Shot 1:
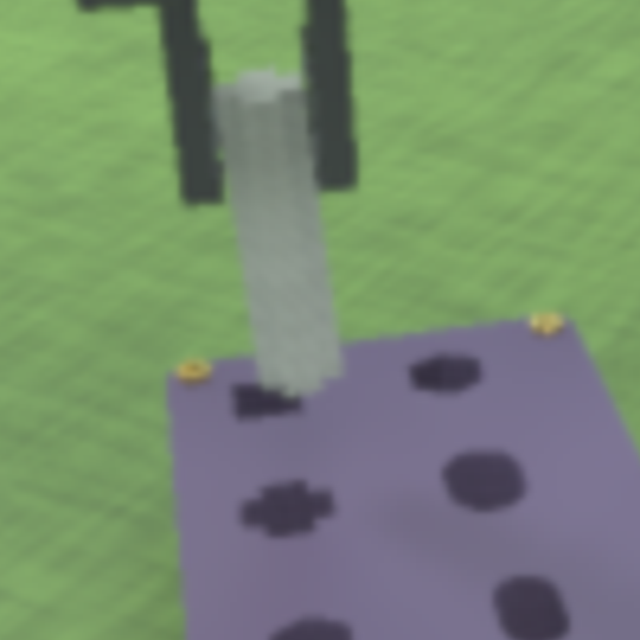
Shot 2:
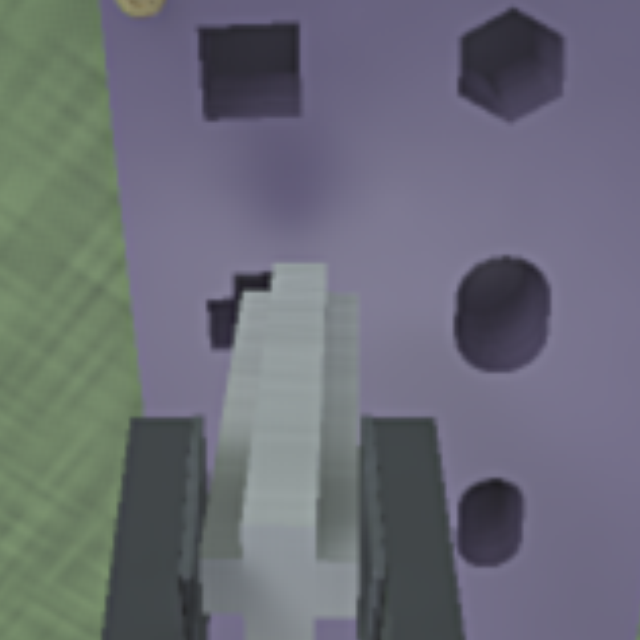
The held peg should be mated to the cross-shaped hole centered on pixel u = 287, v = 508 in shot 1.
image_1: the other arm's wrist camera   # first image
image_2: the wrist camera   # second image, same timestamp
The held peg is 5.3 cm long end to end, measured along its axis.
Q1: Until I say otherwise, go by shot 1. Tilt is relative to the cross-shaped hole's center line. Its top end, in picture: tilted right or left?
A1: left
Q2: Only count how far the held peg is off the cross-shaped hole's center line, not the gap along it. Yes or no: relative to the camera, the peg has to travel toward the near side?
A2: Yes
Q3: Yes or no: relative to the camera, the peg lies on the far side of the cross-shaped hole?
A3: Yes
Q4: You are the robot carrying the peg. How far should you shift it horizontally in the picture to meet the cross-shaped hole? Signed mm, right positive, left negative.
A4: -4.6 mm
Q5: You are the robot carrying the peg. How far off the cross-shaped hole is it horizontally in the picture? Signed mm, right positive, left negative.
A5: +4.6 mm
